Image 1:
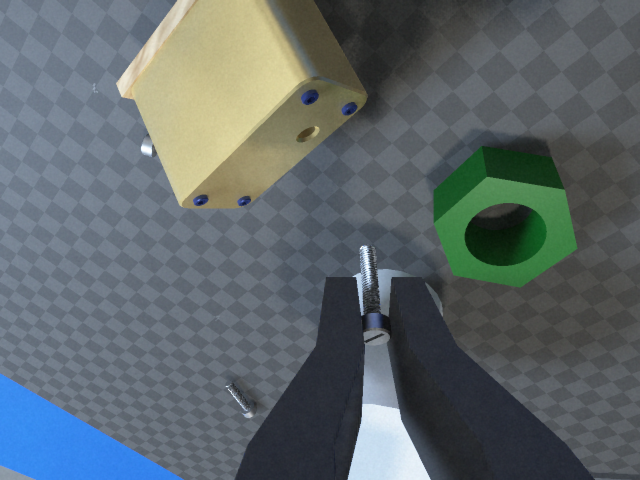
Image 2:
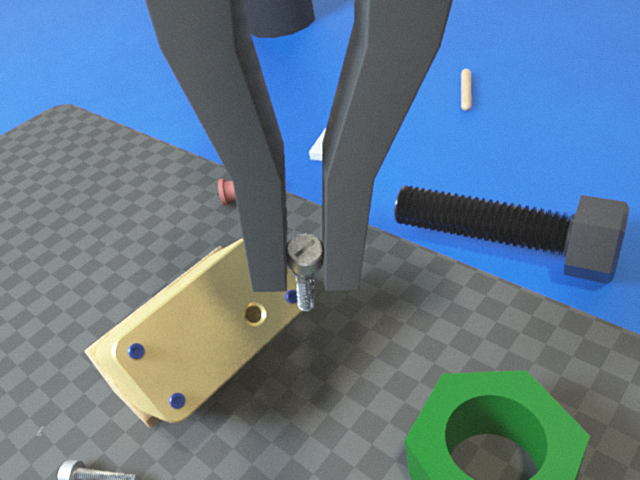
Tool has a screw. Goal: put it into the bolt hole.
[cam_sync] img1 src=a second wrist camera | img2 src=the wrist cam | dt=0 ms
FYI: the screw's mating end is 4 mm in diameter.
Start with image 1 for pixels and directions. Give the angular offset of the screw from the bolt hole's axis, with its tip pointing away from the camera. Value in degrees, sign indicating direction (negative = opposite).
28

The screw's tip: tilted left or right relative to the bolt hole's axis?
right
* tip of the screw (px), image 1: (367, 249)
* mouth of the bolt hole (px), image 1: (307, 134)
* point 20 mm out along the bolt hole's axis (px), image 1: (341, 199)
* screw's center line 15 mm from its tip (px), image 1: (371, 302)
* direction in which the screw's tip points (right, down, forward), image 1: [0.00, -0.78, 0.63]
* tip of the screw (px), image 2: (306, 303)
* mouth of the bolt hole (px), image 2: (254, 314)
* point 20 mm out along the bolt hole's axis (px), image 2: (282, 308)
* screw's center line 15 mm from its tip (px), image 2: (305, 271)
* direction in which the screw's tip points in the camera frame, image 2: [-0.01, 0.55, 0.83]
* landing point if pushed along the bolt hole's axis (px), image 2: (254, 314)
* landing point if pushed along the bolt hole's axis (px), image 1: (307, 134)
